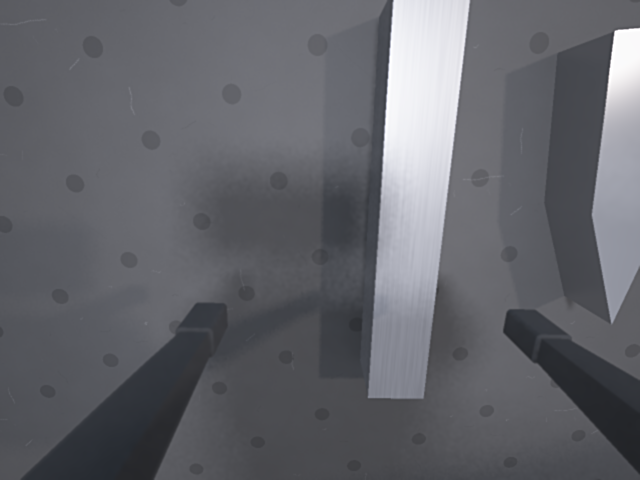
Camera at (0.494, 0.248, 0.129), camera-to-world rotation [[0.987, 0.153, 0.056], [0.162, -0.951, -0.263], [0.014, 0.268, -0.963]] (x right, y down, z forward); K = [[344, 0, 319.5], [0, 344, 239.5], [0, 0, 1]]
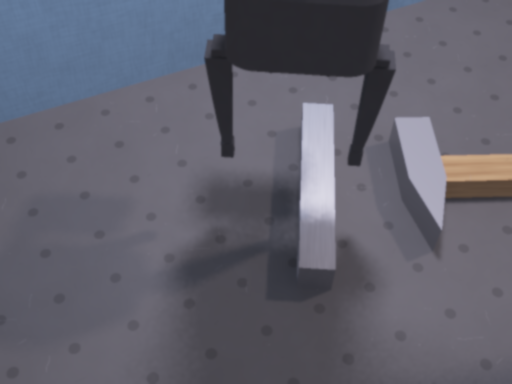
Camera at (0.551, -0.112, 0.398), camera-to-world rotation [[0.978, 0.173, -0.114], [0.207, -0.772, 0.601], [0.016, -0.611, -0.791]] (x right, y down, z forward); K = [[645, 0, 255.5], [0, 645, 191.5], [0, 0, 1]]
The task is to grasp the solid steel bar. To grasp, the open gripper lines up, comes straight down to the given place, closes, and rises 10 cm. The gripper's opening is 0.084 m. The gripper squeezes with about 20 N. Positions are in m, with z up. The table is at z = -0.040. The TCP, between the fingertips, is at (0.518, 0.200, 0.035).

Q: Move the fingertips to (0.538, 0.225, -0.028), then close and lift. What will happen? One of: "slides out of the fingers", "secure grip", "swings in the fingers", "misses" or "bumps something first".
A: secure grip

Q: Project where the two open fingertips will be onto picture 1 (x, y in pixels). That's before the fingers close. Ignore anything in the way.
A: (310, 209) and (489, 214)
